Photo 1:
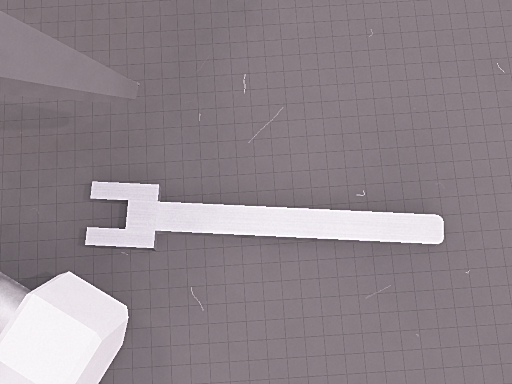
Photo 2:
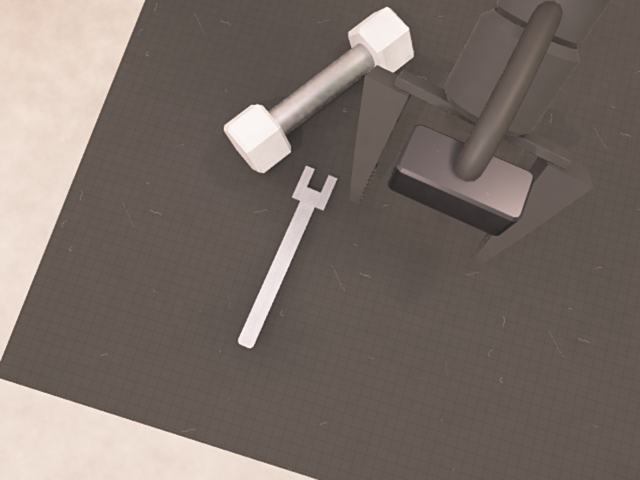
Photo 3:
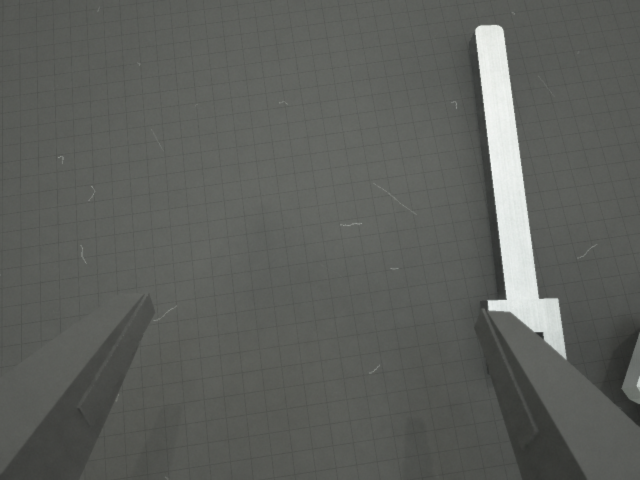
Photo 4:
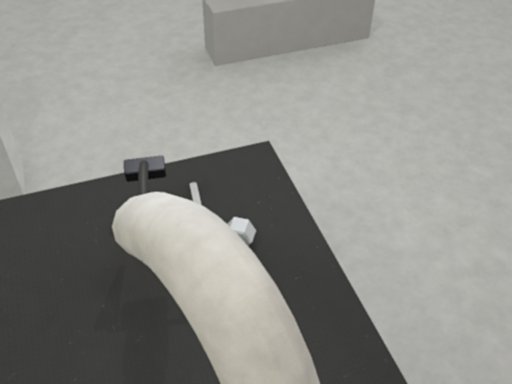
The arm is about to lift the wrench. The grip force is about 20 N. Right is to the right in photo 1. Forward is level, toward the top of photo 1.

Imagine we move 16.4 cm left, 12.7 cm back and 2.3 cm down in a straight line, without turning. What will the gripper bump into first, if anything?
The dumbbell
